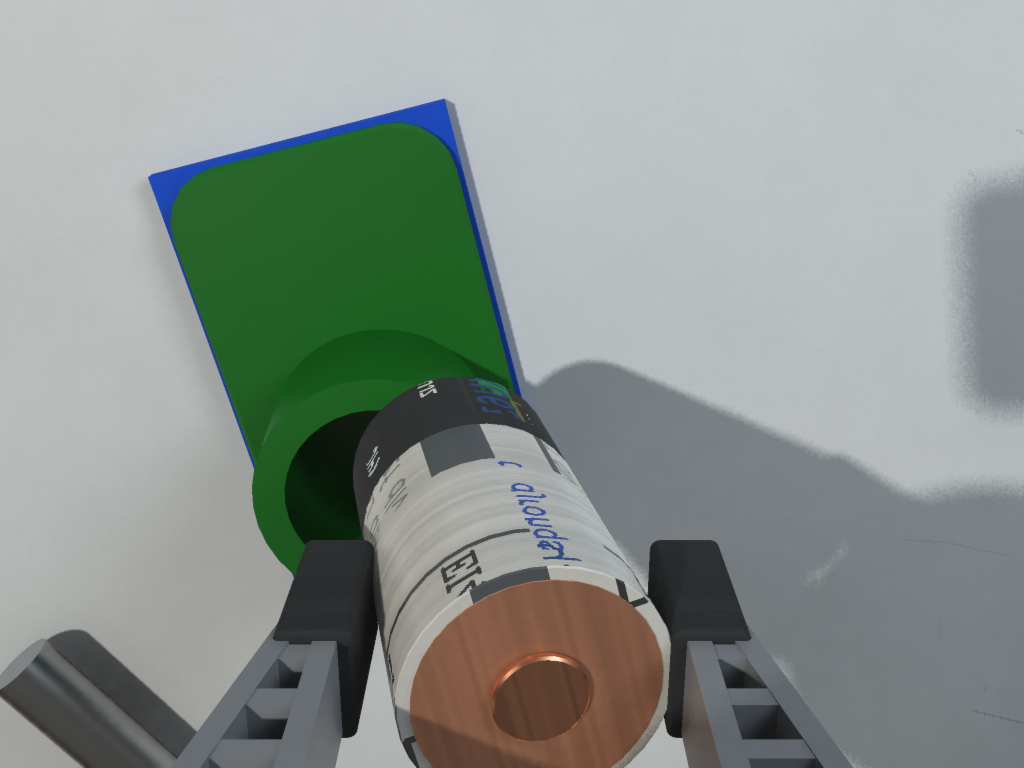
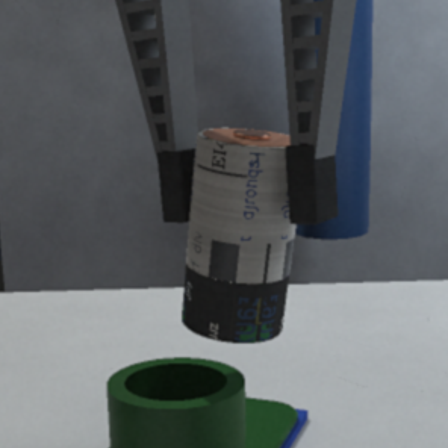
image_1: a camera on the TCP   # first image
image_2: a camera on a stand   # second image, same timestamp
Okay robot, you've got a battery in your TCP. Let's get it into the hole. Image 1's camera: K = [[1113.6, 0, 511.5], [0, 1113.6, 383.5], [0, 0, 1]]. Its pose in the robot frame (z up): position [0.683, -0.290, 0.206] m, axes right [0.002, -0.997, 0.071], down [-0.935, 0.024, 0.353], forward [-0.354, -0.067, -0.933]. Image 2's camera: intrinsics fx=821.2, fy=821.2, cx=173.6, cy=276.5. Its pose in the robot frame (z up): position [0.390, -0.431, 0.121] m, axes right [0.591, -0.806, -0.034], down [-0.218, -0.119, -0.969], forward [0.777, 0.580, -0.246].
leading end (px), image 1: [453, 469]
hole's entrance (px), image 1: [378, 495]
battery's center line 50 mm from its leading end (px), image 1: [518, 640]
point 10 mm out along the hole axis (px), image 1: [375, 521]
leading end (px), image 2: [231, 323]
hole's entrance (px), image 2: [175, 381]
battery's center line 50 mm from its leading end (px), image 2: [247, 172]
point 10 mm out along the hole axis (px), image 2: [174, 352]
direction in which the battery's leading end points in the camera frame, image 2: [-0.08, 0.94, 0.33]
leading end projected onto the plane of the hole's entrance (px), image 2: [232, 376]
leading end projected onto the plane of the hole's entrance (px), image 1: [451, 426]
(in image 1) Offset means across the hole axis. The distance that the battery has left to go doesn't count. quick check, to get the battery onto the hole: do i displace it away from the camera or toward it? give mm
away from the camera, 14.0 mm
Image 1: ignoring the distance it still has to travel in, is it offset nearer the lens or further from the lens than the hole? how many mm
nearer the lens, 14.0 mm
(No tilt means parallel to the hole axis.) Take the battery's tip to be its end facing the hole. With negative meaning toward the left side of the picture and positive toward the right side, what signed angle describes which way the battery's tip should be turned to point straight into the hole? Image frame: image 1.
+8°
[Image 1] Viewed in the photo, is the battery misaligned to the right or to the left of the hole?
Right
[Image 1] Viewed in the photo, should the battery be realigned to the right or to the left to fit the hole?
Left
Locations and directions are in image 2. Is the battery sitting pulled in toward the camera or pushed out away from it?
Pushed out away from the camera, 3.2 mm.
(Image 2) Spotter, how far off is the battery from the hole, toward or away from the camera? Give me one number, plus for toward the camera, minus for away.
-3.2 mm
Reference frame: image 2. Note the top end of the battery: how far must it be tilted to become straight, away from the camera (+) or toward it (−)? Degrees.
5°
